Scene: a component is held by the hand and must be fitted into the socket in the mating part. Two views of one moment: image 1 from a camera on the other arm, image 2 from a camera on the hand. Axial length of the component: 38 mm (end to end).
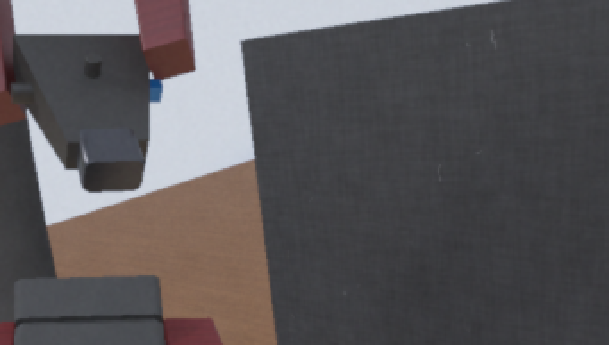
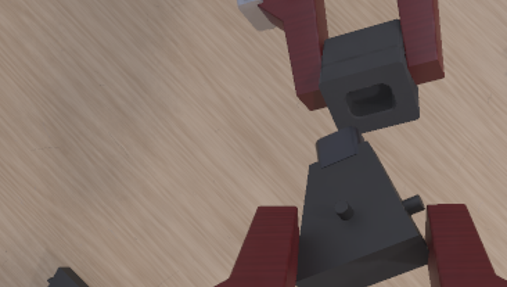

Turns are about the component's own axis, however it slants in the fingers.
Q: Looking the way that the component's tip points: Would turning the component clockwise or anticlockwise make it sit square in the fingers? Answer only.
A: Clockwise
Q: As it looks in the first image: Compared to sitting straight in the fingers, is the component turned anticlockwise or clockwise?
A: Clockwise
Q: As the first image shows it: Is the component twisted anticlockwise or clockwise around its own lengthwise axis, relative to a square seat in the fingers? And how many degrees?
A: 23° clockwise
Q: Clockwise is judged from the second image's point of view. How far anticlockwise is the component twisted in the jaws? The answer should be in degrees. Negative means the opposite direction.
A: 23
